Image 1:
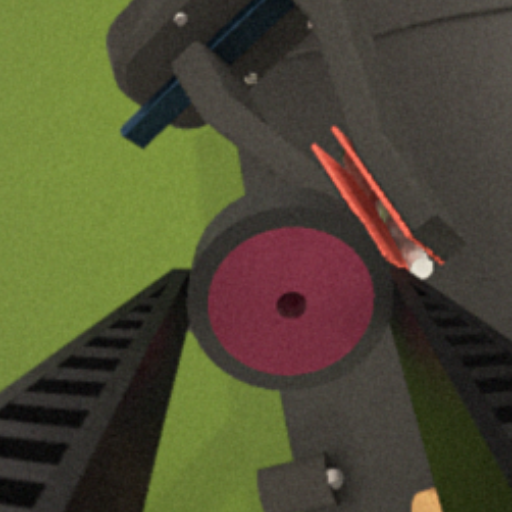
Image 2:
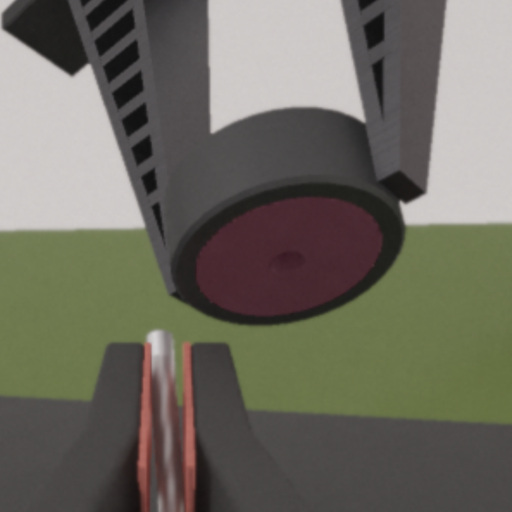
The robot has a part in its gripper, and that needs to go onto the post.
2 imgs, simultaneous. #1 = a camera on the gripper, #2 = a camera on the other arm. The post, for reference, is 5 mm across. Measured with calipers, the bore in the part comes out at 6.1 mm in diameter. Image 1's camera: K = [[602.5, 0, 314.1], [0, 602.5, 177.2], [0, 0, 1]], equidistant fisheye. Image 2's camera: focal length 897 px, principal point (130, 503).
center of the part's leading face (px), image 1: (285, 274)
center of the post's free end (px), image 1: (422, 268)
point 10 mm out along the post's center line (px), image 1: (432, 286)
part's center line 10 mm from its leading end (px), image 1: (289, 295)
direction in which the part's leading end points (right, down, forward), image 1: [-0.12, -0.26, 0.96]
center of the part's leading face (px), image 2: (287, 262)
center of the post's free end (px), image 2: (159, 337)
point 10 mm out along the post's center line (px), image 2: (156, 292)
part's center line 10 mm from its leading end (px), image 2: (278, 216)
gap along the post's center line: 1.5 mm
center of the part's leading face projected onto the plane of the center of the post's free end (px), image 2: (288, 270)
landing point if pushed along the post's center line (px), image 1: (285, 272)
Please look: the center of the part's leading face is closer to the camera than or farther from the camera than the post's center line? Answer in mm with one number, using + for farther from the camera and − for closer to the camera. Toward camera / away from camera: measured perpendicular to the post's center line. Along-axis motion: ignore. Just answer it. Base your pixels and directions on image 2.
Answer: -17.9
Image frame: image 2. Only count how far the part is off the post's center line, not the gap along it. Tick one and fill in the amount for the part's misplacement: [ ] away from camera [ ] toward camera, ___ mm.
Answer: Toward camera, 17.9 mm
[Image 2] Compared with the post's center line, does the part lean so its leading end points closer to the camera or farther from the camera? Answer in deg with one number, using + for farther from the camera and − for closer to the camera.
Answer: -4
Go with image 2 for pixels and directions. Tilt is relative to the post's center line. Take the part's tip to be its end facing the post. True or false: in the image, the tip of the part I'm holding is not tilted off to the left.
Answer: True
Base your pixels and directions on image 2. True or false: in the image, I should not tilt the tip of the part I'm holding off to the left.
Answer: False
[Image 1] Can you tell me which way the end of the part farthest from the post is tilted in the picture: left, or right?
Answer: Right
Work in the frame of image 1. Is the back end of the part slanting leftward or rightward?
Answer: It slants rightward.
